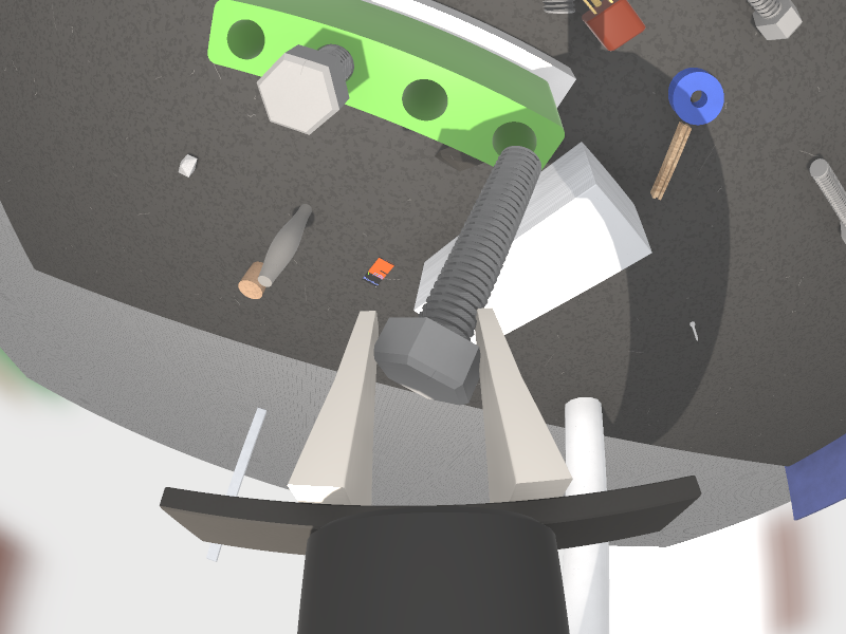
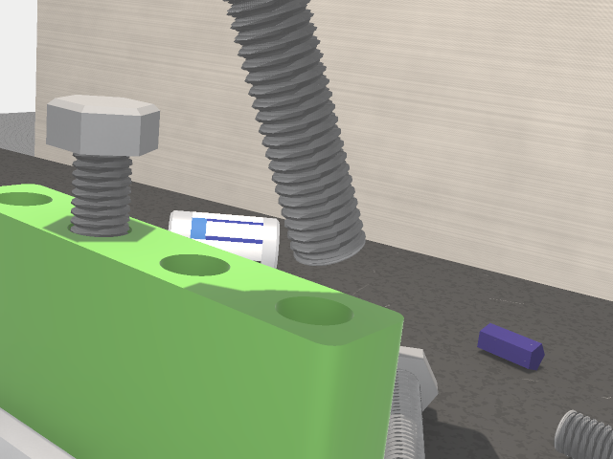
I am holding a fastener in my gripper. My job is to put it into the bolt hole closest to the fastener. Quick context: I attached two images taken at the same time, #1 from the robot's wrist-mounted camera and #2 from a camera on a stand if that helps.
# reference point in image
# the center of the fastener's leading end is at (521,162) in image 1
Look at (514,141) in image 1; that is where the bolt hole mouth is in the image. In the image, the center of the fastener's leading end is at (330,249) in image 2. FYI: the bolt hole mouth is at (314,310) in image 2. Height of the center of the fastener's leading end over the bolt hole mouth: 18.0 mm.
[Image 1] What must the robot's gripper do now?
Tilt the fastener's rear end 18° right and 11° towards the camera, pivoting on its tip. Move the fastener 2 mm left and 2 mm towards the camera. Then guide it straight in.
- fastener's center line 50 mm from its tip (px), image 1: (483,244)
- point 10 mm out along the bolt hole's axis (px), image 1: (515,151)
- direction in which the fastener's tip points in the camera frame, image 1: [0.41, -0.83, 0.38]
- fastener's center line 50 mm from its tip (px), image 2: (282,63)
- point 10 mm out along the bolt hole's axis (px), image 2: (318,275)
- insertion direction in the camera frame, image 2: [-0.10, 0.96, 0.25]
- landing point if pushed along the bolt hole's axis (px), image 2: (322,313)
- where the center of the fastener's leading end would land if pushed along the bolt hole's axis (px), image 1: (519,144)
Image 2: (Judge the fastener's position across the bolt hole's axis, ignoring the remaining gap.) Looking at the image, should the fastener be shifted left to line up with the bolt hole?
Yes
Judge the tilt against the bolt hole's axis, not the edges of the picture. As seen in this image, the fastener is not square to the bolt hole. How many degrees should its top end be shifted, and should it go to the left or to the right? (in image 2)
19 degrees, to the right
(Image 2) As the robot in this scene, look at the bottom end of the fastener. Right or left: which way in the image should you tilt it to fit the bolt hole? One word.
left
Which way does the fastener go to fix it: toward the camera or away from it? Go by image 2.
Away from the camera, 2 mm.
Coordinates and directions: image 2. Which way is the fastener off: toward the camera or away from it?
Toward the camera, 2 mm.
